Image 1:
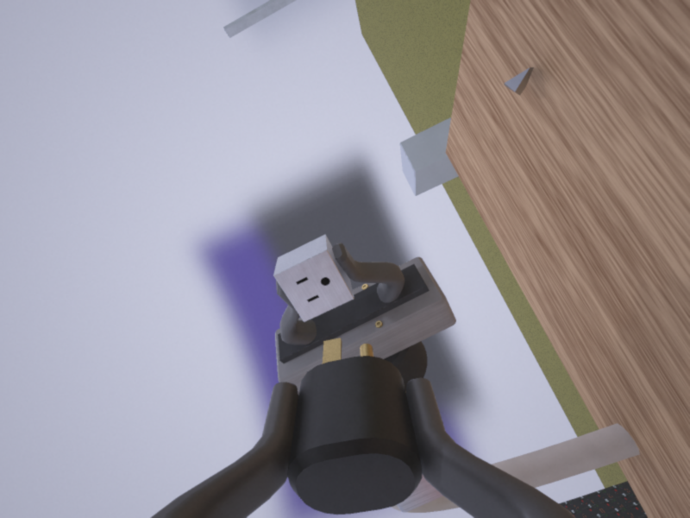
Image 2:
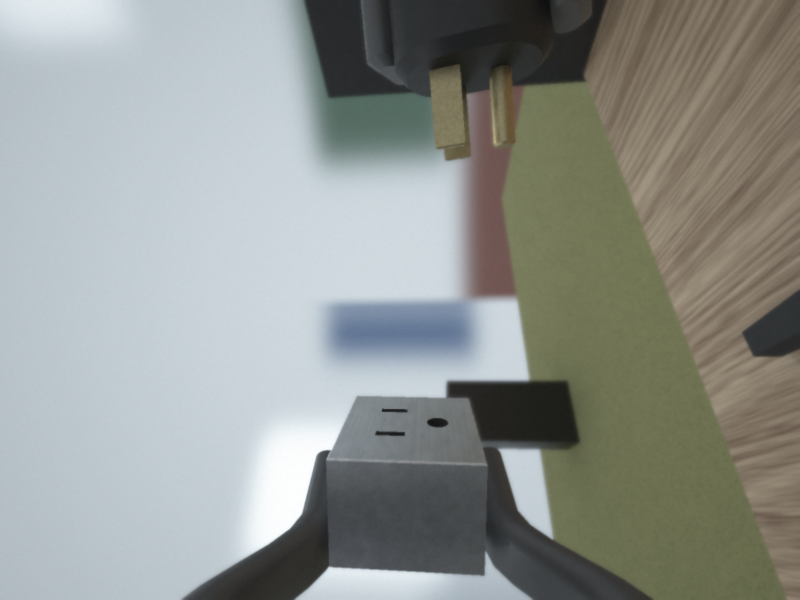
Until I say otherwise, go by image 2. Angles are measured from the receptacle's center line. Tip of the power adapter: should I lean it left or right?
Left.
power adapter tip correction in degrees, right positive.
-5
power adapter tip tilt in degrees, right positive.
5
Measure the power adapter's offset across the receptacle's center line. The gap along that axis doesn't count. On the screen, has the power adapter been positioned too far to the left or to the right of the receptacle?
It has been positioned too far to the right.
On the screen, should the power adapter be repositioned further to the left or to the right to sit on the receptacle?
It should be repositioned further to the left.
